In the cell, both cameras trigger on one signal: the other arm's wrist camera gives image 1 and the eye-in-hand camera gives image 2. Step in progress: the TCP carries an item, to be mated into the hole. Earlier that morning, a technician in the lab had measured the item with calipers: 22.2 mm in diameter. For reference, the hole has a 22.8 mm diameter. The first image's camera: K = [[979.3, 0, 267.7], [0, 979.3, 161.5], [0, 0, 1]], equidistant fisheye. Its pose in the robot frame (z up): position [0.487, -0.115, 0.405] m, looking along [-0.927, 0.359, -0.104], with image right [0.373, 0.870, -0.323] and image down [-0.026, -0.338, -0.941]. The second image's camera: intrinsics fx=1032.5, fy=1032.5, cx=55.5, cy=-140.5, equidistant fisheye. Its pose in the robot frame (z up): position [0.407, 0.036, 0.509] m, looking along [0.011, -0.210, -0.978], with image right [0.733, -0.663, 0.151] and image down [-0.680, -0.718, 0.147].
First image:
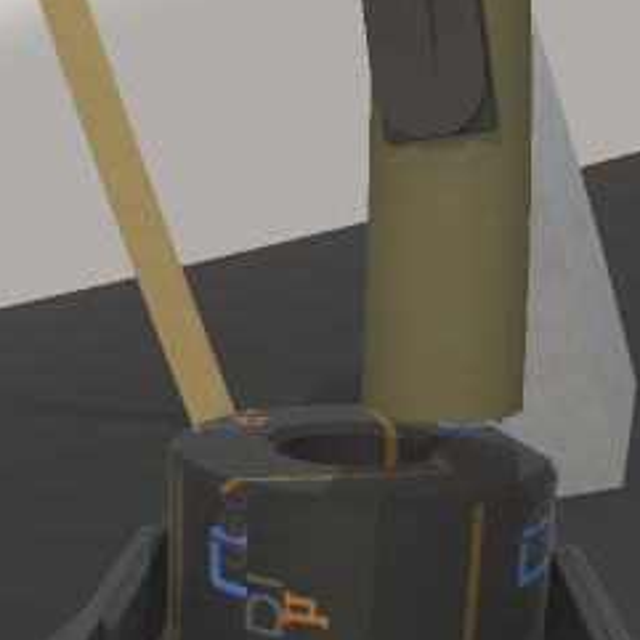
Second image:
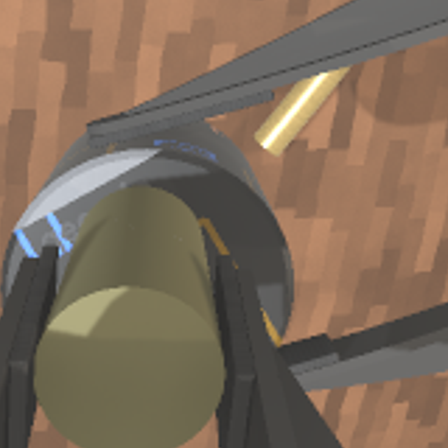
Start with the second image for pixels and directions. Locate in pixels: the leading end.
[140, 246]

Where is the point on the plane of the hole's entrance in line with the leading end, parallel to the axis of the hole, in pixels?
[141, 239]

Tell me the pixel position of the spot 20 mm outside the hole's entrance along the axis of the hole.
[142, 334]

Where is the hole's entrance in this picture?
[145, 300]

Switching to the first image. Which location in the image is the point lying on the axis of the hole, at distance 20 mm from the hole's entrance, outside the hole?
[360, 301]

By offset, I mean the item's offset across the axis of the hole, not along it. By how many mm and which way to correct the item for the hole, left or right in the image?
11.8 mm left

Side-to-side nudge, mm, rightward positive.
-11.8 mm

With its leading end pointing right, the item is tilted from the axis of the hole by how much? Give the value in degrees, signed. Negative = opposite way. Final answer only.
0

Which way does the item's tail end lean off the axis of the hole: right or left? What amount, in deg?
0°

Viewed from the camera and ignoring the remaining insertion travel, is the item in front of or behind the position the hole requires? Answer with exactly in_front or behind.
in_front

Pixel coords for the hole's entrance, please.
[355, 441]

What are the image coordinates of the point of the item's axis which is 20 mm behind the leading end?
[447, 260]

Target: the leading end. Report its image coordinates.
[442, 404]

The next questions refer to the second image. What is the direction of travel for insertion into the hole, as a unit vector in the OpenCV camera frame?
[0.11, 0.13, 0.99]

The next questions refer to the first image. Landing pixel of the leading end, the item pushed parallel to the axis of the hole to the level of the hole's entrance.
[440, 447]

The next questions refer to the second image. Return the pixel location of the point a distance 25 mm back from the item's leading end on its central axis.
[136, 285]

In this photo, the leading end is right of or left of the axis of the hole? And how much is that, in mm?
Left, 1.9 mm

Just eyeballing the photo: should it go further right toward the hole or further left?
It should go further right.
